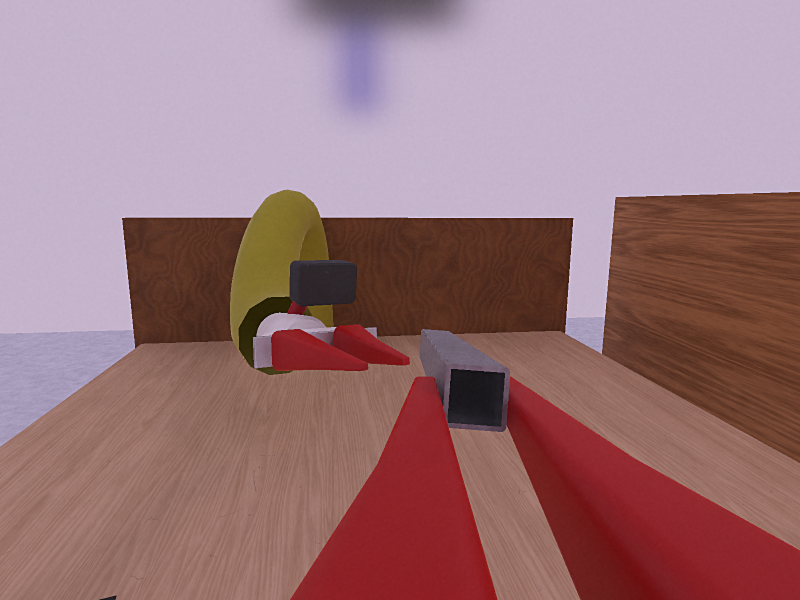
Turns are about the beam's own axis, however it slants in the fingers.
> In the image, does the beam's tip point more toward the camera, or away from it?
away
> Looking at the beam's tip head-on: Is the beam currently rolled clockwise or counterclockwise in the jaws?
counterclockwise
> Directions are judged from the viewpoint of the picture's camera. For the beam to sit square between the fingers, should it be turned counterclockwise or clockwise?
counterclockwise
